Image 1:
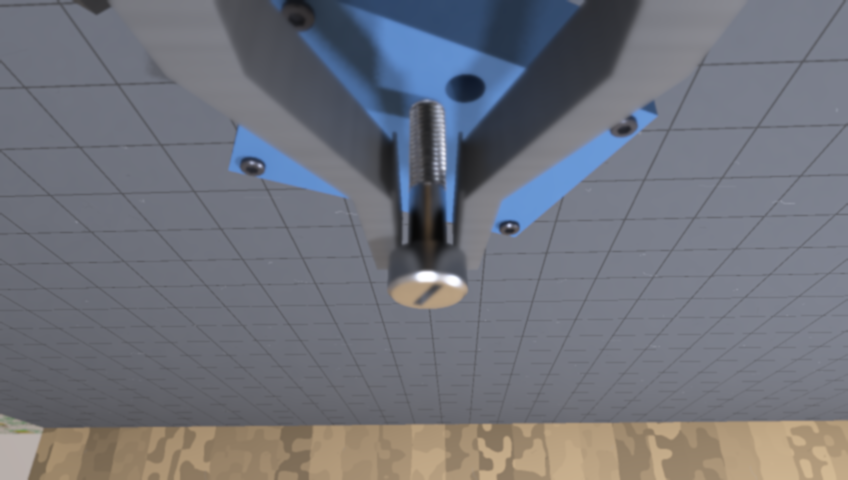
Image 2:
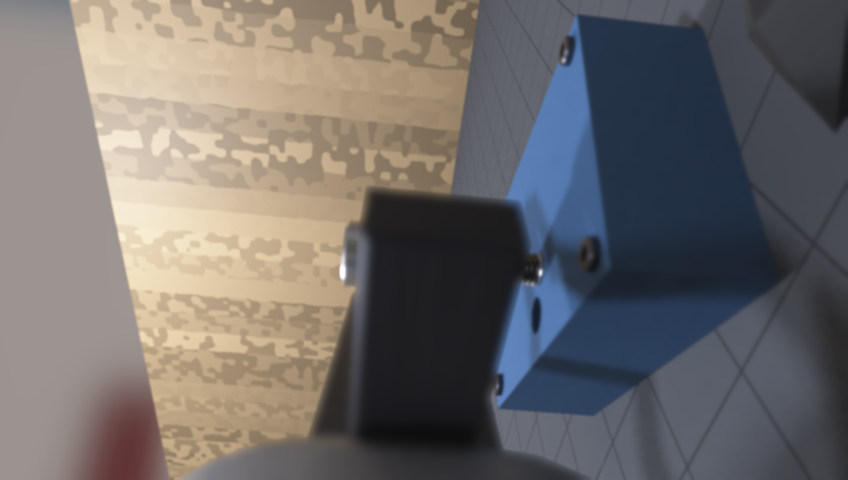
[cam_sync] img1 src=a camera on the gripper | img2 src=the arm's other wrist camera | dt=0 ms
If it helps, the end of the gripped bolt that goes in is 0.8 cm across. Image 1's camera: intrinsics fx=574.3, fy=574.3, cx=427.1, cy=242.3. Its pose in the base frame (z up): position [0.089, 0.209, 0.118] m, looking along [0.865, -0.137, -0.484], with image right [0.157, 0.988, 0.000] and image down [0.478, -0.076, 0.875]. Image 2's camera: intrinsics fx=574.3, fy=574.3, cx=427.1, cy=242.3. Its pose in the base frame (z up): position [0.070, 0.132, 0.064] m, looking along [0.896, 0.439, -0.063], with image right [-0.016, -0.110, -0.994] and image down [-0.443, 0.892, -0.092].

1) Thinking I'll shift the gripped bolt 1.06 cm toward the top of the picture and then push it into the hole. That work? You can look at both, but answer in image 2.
No. That move goes the wrong way. Move the gripped bolt 1.06 cm toward the bottom of the picture. Then push it straight in.
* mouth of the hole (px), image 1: (465, 88)
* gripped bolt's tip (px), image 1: (427, 110)
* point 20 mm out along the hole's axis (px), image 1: (468, 163)
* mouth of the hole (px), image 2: (536, 315)
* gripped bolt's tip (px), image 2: (538, 269)
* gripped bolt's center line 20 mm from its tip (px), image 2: (454, 262)
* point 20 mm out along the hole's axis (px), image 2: (451, 308)
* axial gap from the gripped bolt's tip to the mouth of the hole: 0.02 cm
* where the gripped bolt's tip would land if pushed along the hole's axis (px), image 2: (539, 269)
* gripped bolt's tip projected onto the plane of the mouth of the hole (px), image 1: (427, 110)
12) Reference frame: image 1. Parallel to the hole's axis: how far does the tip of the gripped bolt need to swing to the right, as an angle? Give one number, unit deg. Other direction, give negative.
0
